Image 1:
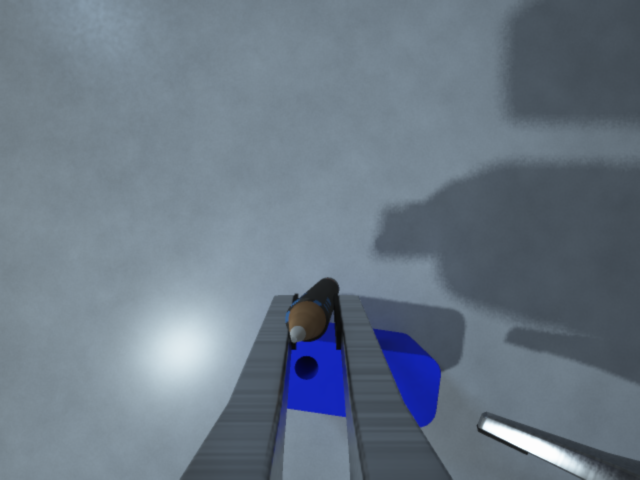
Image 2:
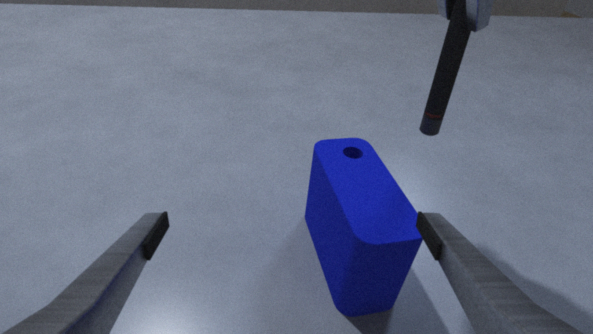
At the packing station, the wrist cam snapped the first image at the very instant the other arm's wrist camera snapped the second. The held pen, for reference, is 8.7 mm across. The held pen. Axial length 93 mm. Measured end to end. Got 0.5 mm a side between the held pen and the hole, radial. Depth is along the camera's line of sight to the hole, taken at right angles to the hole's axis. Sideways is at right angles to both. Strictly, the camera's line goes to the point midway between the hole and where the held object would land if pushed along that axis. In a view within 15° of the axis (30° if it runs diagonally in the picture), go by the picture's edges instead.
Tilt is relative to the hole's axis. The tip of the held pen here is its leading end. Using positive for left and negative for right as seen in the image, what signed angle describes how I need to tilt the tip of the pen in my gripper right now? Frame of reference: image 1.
4°
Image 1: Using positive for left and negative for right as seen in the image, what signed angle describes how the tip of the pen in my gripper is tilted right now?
-4°
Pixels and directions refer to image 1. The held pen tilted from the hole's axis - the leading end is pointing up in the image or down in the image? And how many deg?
0 degrees
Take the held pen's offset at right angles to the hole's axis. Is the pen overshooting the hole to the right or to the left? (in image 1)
right
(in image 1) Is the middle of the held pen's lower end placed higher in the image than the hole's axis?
yes
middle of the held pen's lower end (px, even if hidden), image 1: [327, 288]
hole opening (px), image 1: [306, 367]
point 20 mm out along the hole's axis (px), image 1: [304, 383]
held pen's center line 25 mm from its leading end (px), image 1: [323, 295]
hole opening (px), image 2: [353, 152]
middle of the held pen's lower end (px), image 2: [428, 132]
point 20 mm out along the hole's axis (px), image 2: [361, 115]
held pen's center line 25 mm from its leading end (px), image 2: [443, 80]
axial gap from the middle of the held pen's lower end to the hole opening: 11.4 mm
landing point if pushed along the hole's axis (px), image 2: [421, 152]
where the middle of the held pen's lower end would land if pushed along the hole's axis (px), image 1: [327, 286]
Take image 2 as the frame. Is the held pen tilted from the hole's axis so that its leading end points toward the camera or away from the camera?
toward
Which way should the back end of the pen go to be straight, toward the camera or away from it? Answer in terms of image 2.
Toward the camera, by 3°.
